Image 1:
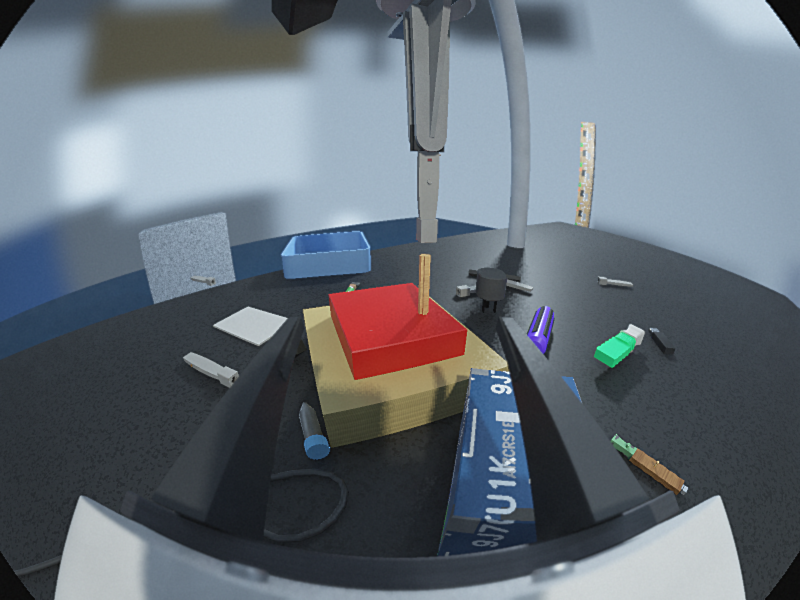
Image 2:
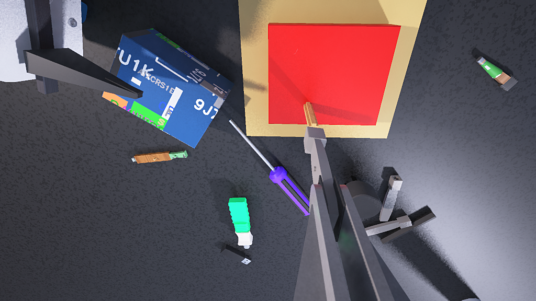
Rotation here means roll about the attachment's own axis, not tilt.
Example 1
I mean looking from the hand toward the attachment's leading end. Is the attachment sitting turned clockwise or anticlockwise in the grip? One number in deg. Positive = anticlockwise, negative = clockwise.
-7
